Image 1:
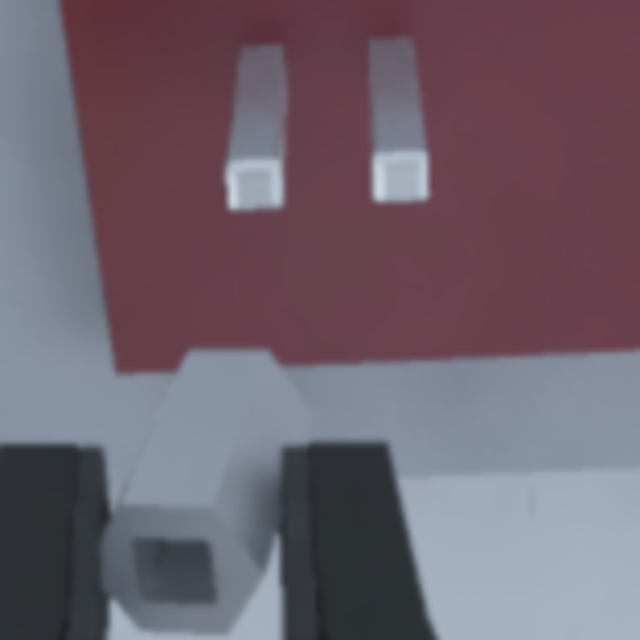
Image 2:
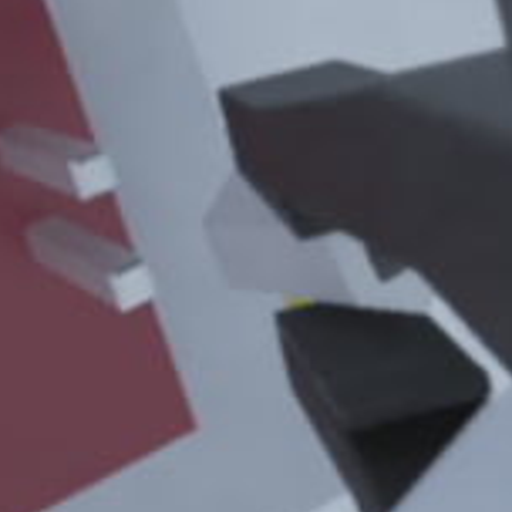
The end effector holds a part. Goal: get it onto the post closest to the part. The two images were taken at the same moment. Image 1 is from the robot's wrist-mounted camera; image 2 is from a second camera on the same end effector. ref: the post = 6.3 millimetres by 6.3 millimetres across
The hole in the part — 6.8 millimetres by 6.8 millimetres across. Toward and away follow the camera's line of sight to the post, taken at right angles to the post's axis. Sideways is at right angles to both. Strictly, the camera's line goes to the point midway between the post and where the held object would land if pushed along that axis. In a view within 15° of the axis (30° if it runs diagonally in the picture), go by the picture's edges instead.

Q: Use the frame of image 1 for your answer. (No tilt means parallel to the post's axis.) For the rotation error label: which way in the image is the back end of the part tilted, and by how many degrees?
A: Left, 9°
